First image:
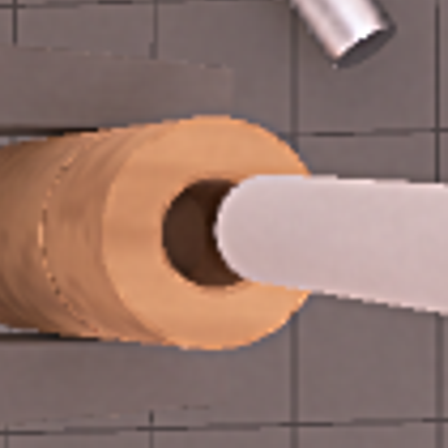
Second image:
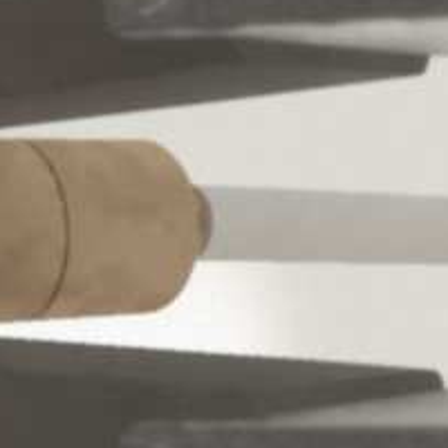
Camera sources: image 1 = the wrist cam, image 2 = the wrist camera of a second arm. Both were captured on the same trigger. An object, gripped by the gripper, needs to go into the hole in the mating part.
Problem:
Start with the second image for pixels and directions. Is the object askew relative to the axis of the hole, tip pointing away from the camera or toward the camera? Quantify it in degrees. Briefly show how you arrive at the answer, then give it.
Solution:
Tip at [185, 222]
30 mm back along its center line: [399, 229]
If it were straight, that would be at [398, 216]
The difference has a component of 0.6 px toward the camera
At about 7.73 px/mm, that's 0.6 / 7.73 = 0.1 mm
Its rear end leans asin(0.1 / 30) = 0° that way
Answer: 0°
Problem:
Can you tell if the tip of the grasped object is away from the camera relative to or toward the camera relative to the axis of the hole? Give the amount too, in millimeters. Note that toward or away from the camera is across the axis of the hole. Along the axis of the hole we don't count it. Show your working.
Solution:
The second image: tip at [185, 222], hole at [141, 226]
The first image: tip at [268, 228], hole at [218, 233]
Let g be the gap along the axis, d the offset away from the second image's camera, and s the offset downward in the second image
s ≈ -0.3 mm
In the second image it looks 4.2 mm out along the axis: 0.77 g - 0.64 d = 4.2
In the first image it looks 3.5 mm out along the axis: 0.34 g + 0.94 d - 0.02 s = 3.5
Solving: g = 6.6 mm, d = 1.3 mm
Answer: 1.3 mm away
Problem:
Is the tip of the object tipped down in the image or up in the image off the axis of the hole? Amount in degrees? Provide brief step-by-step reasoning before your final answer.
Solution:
Tip at [185, 222]
30 mm back along its center line: [399, 229]
If it were straight, that would be at [398, 216]
The difference has a component of 12.9 px down in the image
At about 9.15 px/mm, that's 12.9 / 9.15 = 1.4 mm
Its rear end leans asin(1.4 / 30) = 3° that way, so its tip points up in the image
Answer: 3° up
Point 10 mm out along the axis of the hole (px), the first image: [268, 232]
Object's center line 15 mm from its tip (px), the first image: [351, 238]
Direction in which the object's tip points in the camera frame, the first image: [-0.53, -0.02, 0.85]
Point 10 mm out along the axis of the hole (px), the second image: [221, 224]
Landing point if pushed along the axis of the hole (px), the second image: [132, 224]
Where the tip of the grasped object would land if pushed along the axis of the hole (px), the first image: [235, 229]
